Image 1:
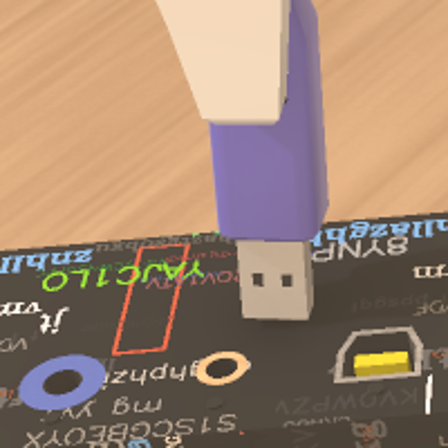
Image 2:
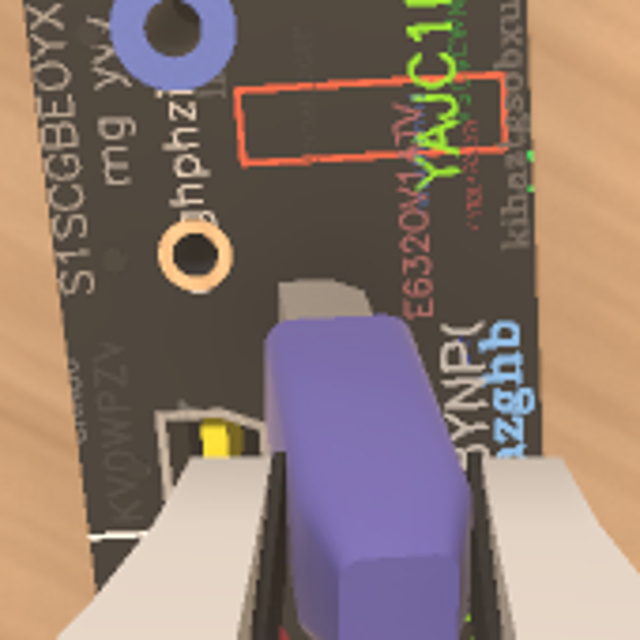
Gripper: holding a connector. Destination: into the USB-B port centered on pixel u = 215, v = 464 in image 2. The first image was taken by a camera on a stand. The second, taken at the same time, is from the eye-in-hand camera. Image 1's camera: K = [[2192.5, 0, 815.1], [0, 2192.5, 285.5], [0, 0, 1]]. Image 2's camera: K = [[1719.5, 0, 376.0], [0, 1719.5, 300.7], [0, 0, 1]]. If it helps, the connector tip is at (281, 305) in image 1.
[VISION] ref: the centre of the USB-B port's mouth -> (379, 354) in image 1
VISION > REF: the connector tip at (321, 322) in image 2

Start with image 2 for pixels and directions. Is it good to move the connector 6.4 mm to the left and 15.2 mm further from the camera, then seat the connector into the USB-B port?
No. Tilt the connector's back end 10° to the left and 4° nearer to the camera, pivoting on its tip. Turn it 4° anticlockwise, as seen from its back end. Then make that move, and guide it straight in.
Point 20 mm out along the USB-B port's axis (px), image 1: (351, 222)
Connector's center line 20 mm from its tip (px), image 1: (270, 162)
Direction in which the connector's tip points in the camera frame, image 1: [-0.05, 0.87, 0.49]
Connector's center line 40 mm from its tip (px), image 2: (389, 575)
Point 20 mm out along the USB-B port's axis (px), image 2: (189, 566)
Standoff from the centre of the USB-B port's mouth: 0.9 mm
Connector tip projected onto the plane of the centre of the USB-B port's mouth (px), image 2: (321, 319)
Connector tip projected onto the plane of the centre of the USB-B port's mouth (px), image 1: (282, 311)
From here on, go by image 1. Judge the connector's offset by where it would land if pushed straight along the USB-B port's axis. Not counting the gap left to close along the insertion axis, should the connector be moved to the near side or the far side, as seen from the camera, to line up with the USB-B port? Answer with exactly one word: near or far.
near
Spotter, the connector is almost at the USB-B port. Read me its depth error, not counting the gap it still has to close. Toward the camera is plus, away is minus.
-12.8 mm
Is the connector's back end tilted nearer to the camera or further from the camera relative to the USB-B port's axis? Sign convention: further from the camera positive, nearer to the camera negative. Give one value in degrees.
7
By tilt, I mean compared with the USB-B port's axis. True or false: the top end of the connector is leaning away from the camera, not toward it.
True
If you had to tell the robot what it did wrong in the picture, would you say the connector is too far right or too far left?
I'd say it's too far left.
